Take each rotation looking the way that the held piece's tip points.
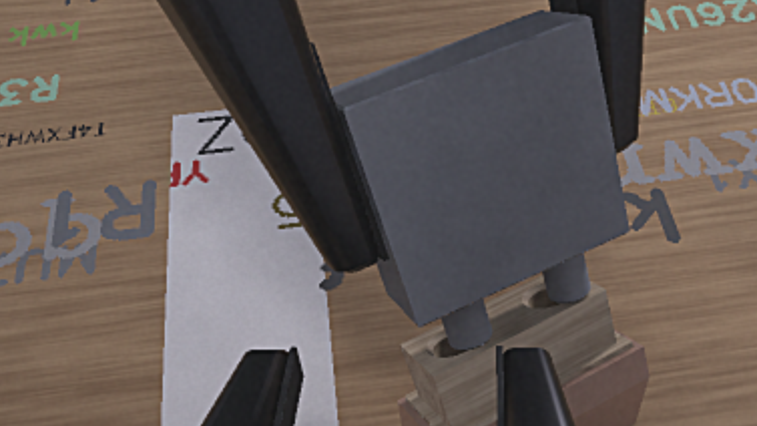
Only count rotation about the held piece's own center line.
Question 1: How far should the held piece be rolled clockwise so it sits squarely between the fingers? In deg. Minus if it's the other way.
-3

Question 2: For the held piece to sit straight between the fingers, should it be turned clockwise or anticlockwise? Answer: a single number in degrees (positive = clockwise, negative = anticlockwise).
-3
